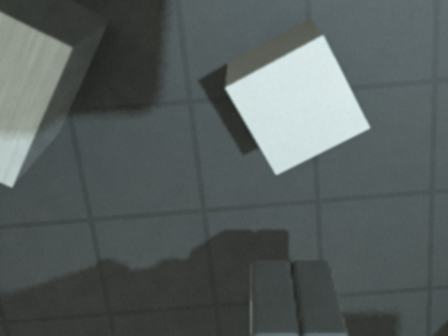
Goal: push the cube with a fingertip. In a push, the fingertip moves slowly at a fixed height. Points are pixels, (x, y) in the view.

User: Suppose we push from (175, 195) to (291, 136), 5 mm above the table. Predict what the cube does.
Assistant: It slides, and turns counterclockwise by about 45° (seen from above).

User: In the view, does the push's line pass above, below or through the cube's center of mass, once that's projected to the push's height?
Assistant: Below it

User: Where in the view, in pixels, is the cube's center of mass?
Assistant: (294, 93)

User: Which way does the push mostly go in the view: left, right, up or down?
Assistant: right
